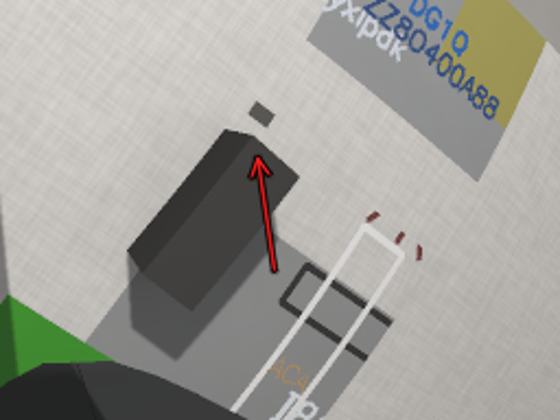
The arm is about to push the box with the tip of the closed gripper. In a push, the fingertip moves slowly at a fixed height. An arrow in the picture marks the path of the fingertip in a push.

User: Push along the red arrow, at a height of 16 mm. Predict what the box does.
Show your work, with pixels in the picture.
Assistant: The push goes from (274, 270) to (257, 158).
In the picture, it goes mostly up.
The center of mass is at (210, 216).
The push's line passes right of the center of mass.
Pushing up, right of the center of mass, turns it counterclockwise.
Answer: It slides, and turns counterclockwise by about 35° (seen from above).
